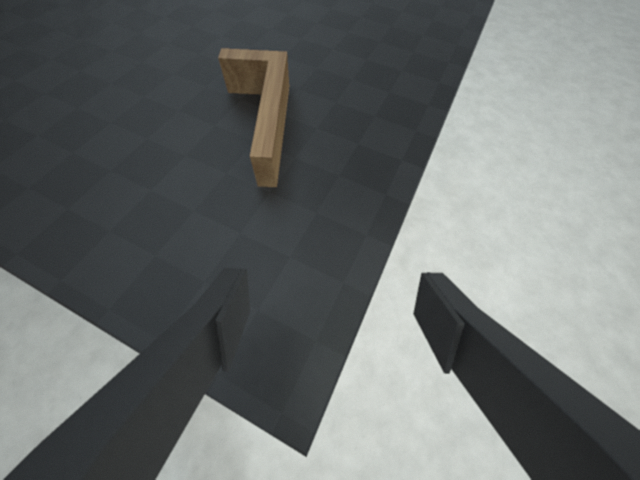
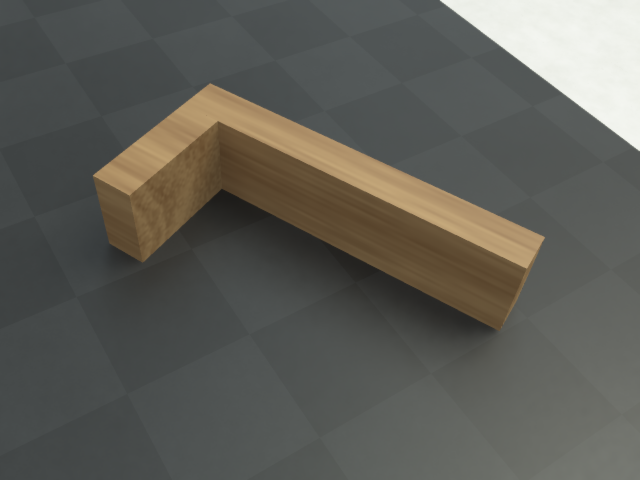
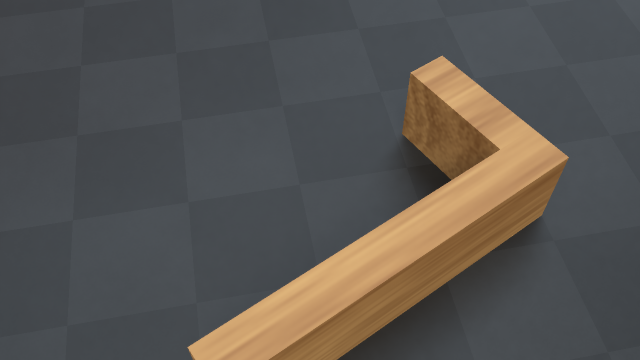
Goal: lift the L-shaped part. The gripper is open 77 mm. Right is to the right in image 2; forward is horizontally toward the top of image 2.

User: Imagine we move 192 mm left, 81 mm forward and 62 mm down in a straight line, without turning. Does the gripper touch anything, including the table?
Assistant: Yes.
